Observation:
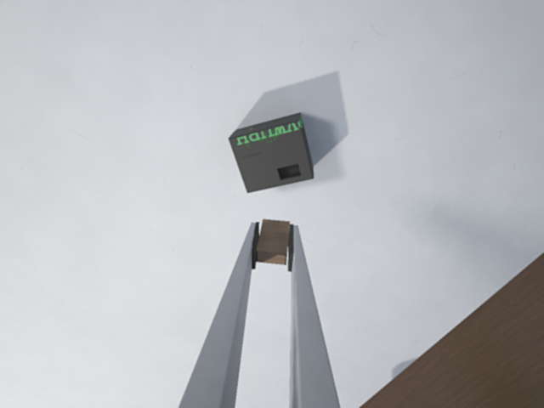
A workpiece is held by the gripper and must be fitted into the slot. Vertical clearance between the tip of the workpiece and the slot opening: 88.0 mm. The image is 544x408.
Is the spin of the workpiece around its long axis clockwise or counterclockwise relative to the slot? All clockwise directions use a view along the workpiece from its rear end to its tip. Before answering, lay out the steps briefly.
Across its tip, its midline runs from [264, 223] to [288, 225]
Matched to the slot, that would run from [264, 226] to [288, 222]
So it's rolled about 19° clockwise
=> clockwise
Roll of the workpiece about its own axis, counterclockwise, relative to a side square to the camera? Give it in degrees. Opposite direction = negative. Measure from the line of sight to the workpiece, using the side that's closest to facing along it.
4
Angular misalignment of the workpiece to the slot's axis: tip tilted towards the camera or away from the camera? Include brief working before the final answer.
If it were straight, the workpiece would be seen about 32° from end-on
It's seen about 41° from end-on
Its rear end leans 41 - 32 = 9° away from the camera, so its tip points towards the camera
=> towards
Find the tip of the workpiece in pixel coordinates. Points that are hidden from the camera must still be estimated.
[276, 224]
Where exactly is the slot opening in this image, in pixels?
[289, 172]
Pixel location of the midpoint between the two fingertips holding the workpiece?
[274, 231]
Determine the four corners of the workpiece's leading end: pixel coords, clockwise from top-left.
[264, 219], [288, 221], [288, 230], [263, 228]
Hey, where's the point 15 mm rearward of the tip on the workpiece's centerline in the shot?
[273, 241]
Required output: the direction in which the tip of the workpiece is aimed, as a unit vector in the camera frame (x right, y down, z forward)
[0.10, -0.59, 0.80]
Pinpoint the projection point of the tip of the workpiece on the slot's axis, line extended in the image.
[282, 225]
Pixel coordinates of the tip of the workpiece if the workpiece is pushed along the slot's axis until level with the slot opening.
[285, 171]
